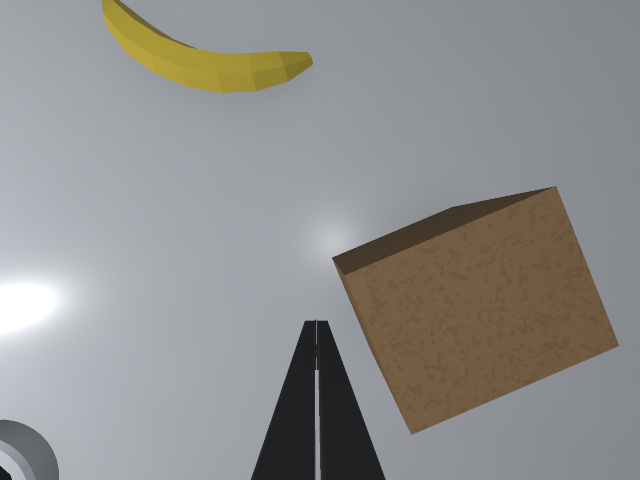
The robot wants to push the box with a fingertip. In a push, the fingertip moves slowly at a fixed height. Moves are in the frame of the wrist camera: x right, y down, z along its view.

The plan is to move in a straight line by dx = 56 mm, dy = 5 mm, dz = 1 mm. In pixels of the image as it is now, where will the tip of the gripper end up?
(406, 335)

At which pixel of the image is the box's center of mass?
(437, 290)

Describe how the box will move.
It slides, and turns counterclockwise by about 20° (seen from above).
